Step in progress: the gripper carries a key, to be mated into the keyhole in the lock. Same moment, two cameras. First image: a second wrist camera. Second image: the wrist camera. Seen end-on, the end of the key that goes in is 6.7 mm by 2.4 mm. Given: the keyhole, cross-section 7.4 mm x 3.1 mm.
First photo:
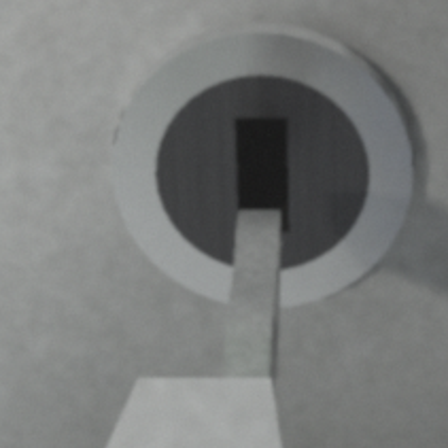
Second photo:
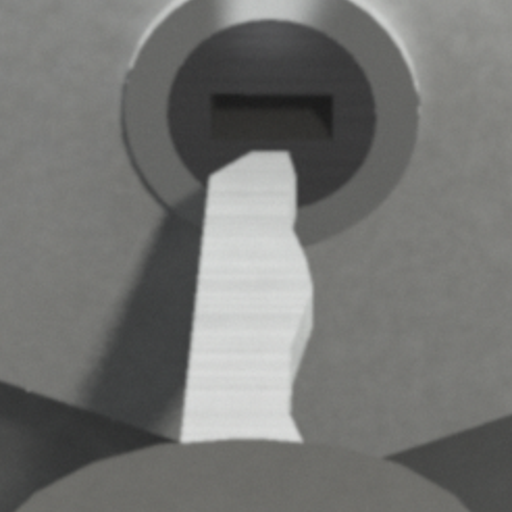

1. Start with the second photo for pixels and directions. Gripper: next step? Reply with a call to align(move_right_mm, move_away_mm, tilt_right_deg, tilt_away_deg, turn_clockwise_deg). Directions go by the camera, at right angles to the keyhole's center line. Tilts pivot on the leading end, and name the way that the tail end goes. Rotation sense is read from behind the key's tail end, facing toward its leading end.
align(-0.2, 0.0, 0, 0, 0)
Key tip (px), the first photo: [259, 226]
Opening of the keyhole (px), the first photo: [262, 175]
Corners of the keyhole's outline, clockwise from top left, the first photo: [234, 117], [287, 117], [289, 231], [238, 231]
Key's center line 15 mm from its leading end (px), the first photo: [250, 364]
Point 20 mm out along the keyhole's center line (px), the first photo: [251, 351]
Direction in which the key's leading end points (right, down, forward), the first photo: [0.01, -0.65, 0.76]
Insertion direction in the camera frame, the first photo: [0.01, -0.64, 0.76]
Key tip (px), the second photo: [270, 169]
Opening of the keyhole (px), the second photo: [271, 117]
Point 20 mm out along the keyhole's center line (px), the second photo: [259, 289]
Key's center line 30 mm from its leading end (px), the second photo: [249, 465]
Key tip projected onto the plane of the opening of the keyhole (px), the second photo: [274, 117]
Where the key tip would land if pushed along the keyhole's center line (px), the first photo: [263, 173]
